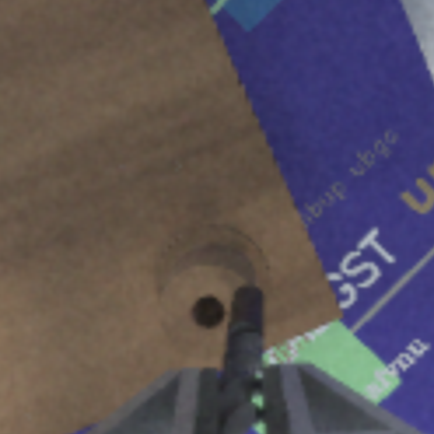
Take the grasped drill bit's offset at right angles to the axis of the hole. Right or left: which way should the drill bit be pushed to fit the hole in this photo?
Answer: It should be pushed to the left.
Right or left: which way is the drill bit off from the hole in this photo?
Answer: It's off to the right.
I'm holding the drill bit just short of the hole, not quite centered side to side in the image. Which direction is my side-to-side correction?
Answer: Leftward.
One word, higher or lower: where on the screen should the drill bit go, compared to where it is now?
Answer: lower
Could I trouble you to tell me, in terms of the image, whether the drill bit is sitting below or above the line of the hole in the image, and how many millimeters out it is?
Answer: Above, 3.4 mm
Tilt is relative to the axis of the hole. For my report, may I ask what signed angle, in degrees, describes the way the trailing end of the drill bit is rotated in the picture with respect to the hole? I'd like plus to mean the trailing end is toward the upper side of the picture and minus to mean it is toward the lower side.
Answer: +4°
